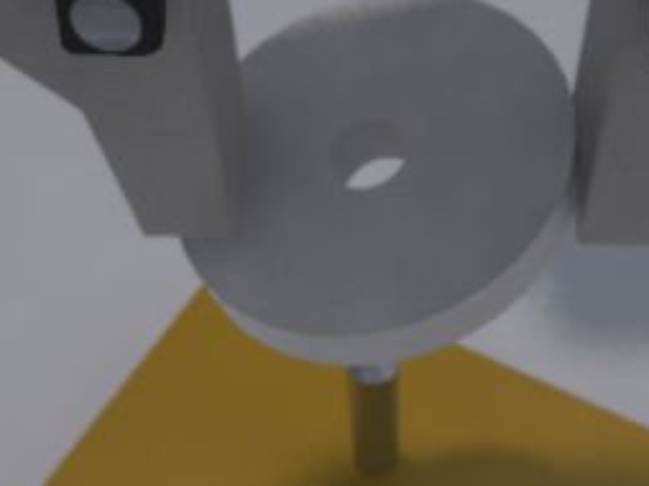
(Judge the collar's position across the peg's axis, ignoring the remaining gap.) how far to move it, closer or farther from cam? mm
farther, 6 mm

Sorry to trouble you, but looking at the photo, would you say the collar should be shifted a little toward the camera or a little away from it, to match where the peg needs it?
away

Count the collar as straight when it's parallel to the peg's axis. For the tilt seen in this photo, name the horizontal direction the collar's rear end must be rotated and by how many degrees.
Right, 14°

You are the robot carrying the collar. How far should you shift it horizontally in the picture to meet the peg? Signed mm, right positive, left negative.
-1 mm

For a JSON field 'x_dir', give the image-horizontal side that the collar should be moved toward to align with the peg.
left

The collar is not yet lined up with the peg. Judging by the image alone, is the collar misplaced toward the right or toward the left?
Toward the right

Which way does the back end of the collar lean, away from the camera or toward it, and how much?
Toward the camera, 6 degrees.

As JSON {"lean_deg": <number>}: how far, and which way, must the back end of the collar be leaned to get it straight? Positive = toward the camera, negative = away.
{"lean_deg": -6}
